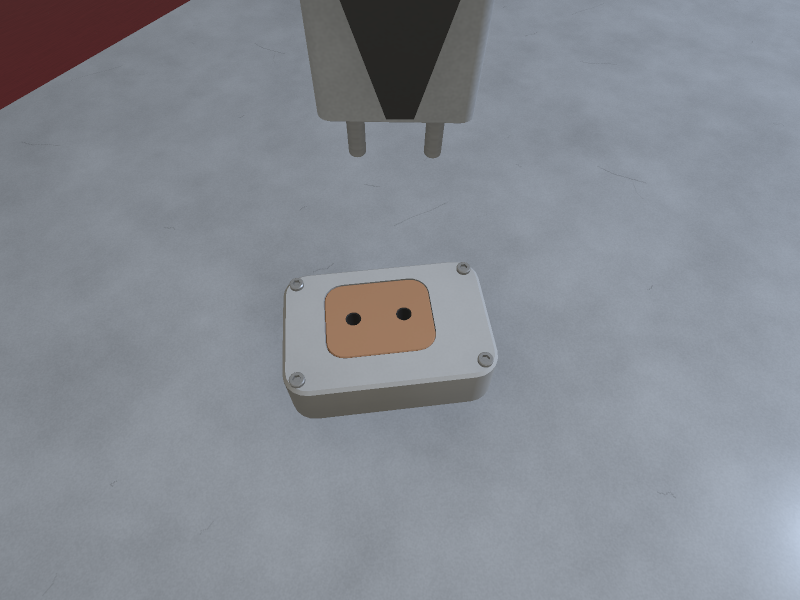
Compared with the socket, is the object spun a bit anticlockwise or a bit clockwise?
clockwise

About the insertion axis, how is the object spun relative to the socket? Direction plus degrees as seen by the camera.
CW 6.8°

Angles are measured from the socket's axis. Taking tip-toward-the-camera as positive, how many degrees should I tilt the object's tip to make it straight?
7.0 degrees

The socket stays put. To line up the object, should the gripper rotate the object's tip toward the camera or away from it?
Rotate the tip 7.0° toward the camera.

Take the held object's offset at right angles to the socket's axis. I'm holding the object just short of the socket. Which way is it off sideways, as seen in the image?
Right.

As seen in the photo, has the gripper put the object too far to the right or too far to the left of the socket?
It has put it too far to the right.
